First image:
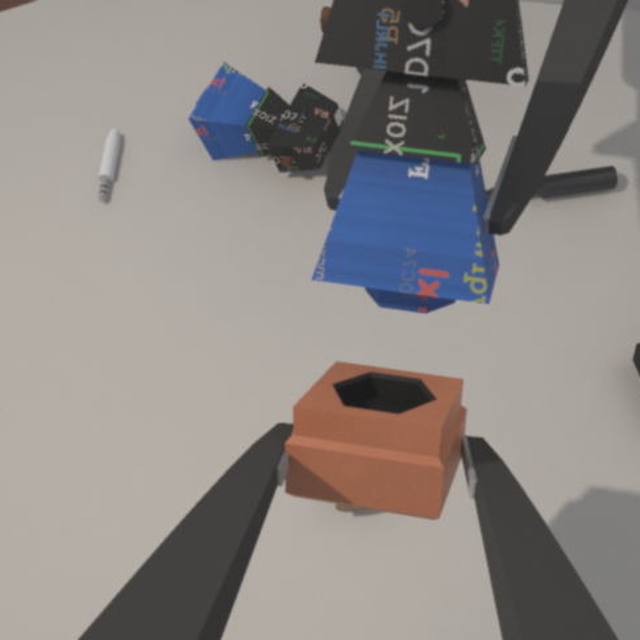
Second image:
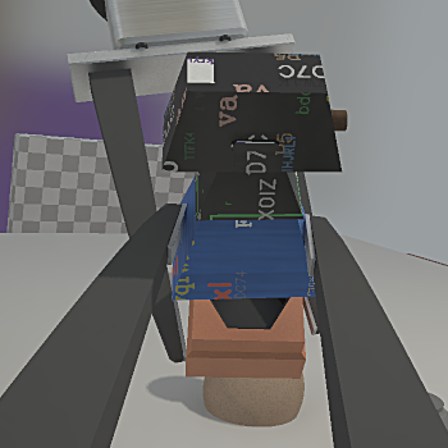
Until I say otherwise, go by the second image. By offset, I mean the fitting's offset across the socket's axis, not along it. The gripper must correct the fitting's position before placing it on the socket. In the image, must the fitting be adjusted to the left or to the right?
To the right
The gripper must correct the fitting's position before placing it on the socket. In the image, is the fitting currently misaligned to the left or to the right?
To the left
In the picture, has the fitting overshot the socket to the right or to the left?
It has overshot to the left.
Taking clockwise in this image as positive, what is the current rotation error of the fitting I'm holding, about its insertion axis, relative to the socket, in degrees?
-2.8°
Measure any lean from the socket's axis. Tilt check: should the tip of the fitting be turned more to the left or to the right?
left
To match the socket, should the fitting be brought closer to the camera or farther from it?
Farther
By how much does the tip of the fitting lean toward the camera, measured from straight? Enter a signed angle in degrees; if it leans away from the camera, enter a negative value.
3.3°
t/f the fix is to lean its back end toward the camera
true
